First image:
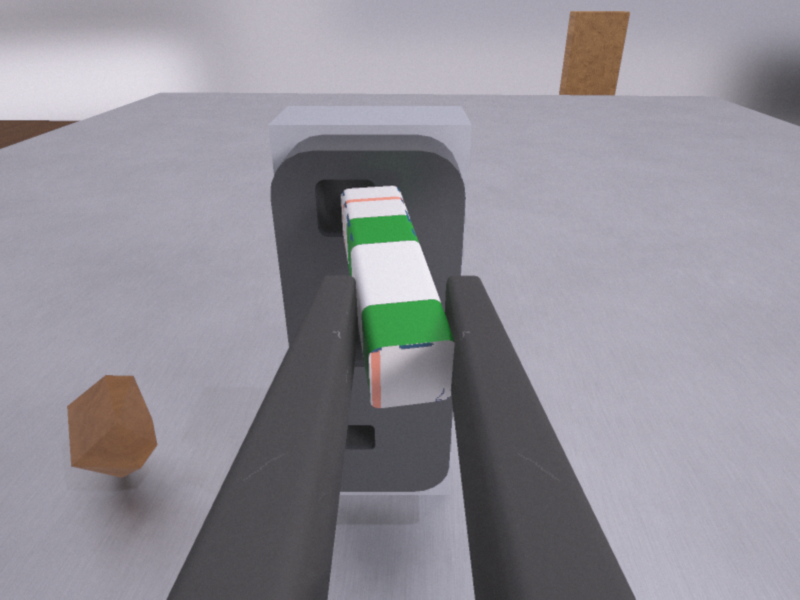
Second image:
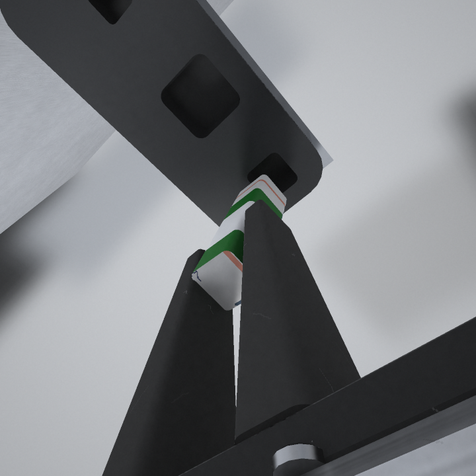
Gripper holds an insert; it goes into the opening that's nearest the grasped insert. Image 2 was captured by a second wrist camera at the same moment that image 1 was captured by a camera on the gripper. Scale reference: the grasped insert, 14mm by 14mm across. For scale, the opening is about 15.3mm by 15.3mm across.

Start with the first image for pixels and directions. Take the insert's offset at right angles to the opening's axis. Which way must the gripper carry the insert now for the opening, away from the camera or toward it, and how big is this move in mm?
Away from the camera, 2.7 mm.
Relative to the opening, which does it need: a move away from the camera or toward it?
away
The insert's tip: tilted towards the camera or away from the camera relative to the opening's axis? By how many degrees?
6° towards
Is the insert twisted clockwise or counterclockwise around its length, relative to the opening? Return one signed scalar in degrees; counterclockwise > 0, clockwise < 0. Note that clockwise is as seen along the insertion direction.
0
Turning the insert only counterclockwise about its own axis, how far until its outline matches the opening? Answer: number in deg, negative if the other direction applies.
0
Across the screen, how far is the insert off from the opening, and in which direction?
6.2 mm to the right
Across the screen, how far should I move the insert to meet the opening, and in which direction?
6.2 mm to the left
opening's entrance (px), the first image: (346, 209)
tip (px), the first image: (371, 214)
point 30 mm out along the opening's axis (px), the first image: (333, 259)
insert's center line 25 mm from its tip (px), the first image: (386, 273)
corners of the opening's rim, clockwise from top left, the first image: (314, 179), (376, 179), (377, 237), (318, 237)
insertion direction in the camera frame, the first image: [0.00, -0.49, 0.87]
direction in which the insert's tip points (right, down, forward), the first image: [-0.17, -0.60, 0.78]
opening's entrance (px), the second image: (272, 177)
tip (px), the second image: (262, 197)
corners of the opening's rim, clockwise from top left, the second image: (244, 176), (275, 149), (300, 178), (269, 203)
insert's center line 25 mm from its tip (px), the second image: (249, 227)
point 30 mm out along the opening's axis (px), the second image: (280, 210)
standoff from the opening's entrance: 0.69 cm
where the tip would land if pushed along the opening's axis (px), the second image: (261, 190)
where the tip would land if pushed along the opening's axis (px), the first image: (372, 204)
